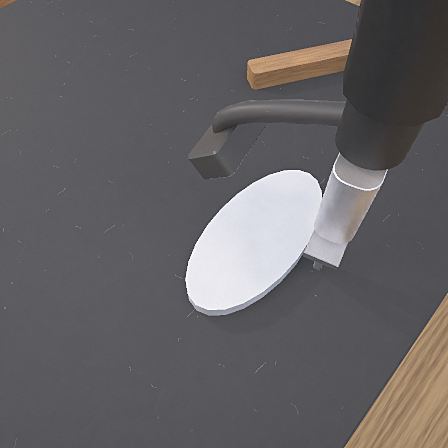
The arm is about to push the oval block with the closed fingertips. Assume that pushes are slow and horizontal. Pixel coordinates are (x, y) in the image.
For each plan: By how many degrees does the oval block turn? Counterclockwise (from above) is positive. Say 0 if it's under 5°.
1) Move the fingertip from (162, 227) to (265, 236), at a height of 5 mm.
0
